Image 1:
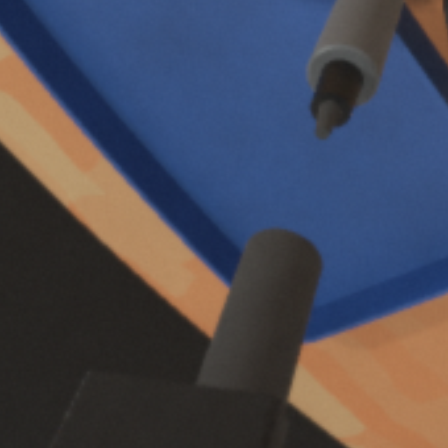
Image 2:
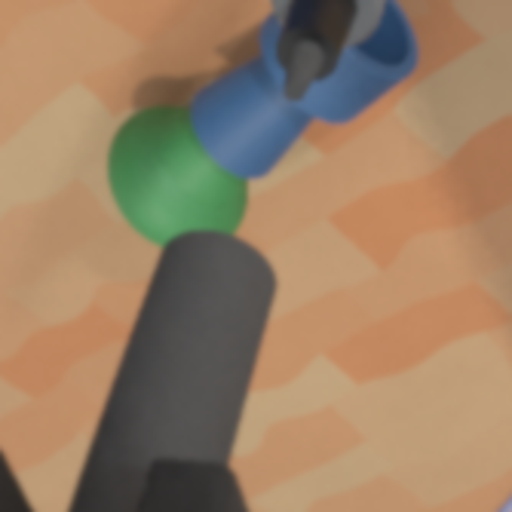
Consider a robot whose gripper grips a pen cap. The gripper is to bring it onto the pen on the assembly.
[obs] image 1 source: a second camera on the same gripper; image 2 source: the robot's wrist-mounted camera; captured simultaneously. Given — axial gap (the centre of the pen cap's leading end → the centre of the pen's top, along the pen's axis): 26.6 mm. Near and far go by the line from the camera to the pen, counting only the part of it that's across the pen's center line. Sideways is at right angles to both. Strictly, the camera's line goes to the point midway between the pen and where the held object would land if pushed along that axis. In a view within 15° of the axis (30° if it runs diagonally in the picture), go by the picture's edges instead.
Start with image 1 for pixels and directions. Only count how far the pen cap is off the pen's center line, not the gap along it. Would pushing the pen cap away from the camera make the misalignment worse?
Yes

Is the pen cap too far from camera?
Yes

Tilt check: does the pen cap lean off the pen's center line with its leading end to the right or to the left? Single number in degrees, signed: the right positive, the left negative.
0

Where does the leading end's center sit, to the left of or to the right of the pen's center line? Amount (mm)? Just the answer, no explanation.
right, 0.5 mm

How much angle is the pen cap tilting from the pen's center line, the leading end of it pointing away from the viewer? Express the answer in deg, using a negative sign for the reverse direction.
0

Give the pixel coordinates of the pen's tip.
(322, 133)

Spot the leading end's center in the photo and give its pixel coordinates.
(284, 256)

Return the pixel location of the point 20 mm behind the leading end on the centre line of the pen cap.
(248, 371)

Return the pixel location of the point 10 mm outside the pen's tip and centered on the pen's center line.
(308, 172)

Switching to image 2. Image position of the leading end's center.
(218, 272)

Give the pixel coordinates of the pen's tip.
(293, 92)

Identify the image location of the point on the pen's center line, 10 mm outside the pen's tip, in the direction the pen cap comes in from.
(272, 154)

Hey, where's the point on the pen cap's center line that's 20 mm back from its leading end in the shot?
(162, 448)

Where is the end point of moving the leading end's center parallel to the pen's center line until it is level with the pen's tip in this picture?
(280, 92)

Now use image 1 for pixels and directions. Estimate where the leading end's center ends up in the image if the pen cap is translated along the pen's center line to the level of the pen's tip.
(322, 141)

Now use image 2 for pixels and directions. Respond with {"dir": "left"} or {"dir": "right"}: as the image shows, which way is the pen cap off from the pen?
{"dir": "left"}

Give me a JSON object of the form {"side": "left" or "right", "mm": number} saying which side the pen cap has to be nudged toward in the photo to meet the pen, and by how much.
{"side": "right", "mm": 1.3}
